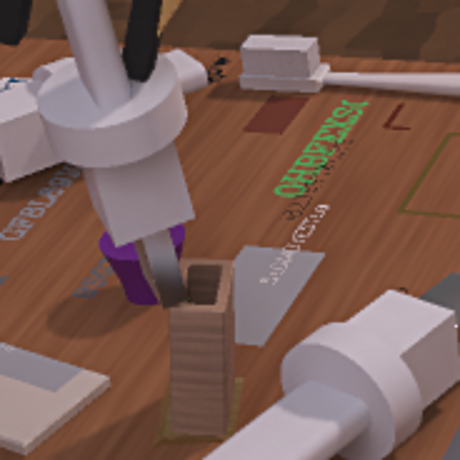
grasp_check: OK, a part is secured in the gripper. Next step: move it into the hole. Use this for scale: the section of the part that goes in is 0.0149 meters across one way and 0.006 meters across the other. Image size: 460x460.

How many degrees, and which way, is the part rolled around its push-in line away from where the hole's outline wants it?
24° counterclockwise.
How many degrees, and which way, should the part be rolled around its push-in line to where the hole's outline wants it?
24° clockwise.
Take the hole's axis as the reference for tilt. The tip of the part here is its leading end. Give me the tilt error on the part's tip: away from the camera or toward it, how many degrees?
Away from the camera, 3°
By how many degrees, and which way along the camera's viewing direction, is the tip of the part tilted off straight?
3° away from the camera
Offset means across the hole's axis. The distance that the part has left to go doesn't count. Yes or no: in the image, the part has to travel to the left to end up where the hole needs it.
No
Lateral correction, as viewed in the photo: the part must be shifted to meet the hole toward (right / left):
Right
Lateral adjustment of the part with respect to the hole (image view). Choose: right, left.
Right
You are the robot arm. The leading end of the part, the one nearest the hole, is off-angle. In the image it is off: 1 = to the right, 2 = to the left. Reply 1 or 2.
1
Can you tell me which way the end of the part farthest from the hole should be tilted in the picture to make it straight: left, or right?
Right
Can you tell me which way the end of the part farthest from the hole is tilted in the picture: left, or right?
Left
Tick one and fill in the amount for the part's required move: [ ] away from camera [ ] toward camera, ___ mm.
Away from camera, 3 mm
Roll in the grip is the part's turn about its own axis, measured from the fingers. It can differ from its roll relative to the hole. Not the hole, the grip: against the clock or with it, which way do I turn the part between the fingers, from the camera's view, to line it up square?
with
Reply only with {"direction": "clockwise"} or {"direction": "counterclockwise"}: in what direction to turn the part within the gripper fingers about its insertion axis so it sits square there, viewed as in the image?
{"direction": "clockwise"}
